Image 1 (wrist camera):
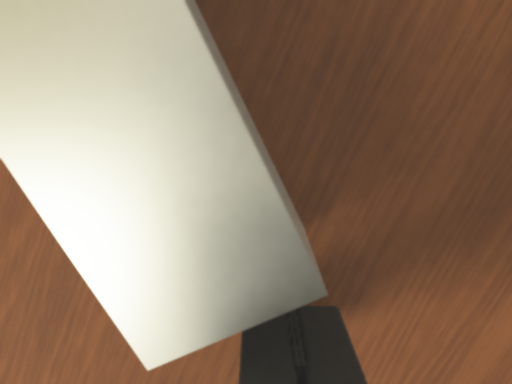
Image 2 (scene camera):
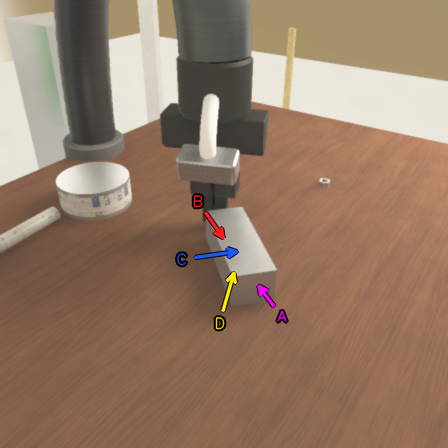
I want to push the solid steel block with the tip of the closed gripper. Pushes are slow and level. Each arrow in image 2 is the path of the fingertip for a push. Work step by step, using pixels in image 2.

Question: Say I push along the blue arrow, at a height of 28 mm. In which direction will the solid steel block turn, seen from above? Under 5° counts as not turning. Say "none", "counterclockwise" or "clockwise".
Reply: Center of mass: (237, 252)
Path: (195, 257) to (236, 251)
Looking along the push, its line passes 12 mm right of the center of mass.
Pushing on the right turns it counterclockwise.
Answer: counterclockwise
